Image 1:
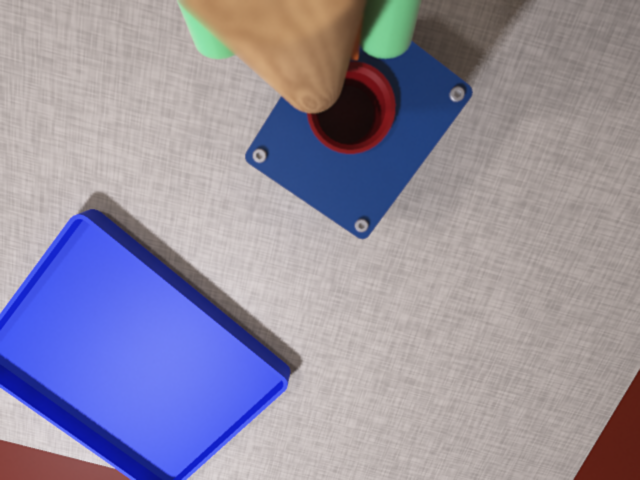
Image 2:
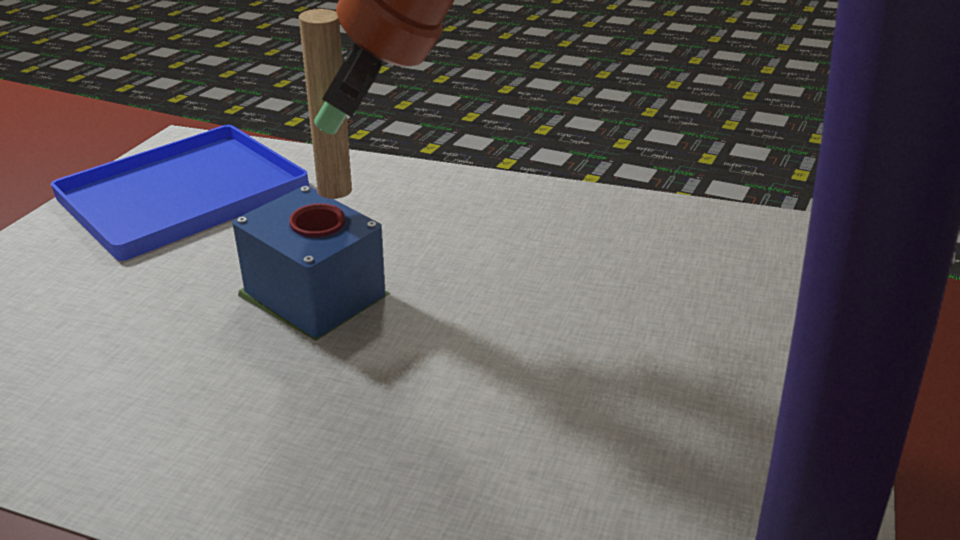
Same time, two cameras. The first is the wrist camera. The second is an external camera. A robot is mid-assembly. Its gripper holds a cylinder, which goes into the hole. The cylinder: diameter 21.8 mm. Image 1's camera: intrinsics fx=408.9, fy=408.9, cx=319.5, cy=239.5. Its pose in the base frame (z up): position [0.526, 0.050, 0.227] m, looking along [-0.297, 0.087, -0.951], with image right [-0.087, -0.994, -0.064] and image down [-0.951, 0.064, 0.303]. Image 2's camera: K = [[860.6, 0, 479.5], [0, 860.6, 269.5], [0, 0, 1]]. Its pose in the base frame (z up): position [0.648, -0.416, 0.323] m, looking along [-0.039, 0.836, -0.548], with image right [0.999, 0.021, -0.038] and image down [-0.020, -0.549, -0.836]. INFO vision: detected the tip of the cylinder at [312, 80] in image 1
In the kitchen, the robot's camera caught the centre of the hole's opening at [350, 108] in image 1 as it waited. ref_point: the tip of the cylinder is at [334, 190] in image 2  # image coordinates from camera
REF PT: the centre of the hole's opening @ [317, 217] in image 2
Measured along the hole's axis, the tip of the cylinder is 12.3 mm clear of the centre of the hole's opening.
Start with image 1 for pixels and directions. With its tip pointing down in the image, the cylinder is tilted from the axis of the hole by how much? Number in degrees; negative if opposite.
0
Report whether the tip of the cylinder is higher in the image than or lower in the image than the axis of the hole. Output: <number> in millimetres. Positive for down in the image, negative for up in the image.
-9
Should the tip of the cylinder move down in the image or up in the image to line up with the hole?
down
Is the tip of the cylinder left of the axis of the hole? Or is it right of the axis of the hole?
left
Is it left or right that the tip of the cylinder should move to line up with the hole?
right
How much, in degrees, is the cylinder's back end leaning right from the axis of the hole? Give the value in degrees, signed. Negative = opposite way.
0
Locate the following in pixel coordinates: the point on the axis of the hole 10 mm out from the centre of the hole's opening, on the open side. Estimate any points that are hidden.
[352, 106]
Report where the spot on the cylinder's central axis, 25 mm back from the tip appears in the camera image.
[308, 69]
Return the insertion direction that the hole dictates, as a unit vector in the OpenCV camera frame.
[0.02, -0.24, 0.97]
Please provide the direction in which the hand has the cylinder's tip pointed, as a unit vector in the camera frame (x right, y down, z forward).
[0.02, -0.24, 0.97]
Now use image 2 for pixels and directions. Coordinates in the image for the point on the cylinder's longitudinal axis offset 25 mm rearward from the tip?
[331, 154]
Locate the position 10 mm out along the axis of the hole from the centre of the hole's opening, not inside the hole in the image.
[315, 204]
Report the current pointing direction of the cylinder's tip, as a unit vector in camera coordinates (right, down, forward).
[-0.02, 0.81, 0.59]
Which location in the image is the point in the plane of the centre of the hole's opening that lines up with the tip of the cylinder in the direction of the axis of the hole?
[336, 206]
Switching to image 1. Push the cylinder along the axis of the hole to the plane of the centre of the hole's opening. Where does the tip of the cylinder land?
[313, 85]
